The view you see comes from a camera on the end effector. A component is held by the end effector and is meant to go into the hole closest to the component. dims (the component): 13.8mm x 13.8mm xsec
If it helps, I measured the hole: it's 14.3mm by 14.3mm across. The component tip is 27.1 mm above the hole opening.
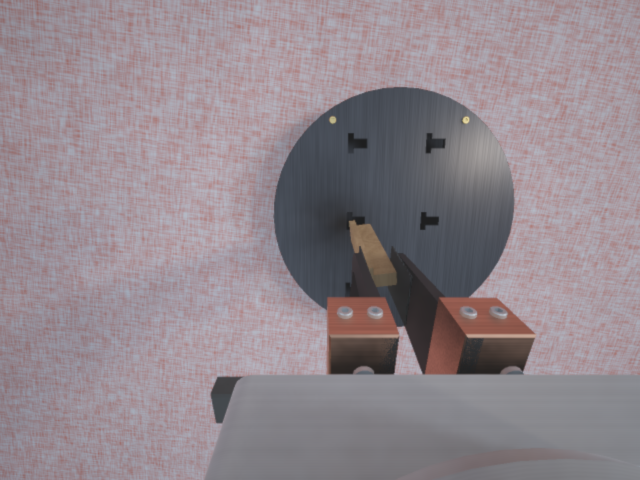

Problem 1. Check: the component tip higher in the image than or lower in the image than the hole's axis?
lower
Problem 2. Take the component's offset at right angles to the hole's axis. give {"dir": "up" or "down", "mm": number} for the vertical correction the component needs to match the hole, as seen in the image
{"dir": "up", "mm": 2}
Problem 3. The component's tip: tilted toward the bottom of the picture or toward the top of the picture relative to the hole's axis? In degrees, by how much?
up, 10°
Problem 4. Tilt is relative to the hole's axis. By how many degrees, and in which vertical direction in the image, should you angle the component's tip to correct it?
10° down
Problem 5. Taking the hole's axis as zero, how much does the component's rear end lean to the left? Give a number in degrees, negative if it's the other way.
0
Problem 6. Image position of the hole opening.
(355, 221)
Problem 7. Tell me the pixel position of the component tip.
(360, 229)
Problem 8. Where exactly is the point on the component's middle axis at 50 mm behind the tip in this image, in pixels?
(373, 261)
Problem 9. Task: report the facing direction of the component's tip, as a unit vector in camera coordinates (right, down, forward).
[0.00, -0.36, 0.93]
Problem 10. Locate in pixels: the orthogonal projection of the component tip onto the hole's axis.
(361, 226)
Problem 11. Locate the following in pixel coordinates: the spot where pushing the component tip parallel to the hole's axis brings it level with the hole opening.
(355, 223)
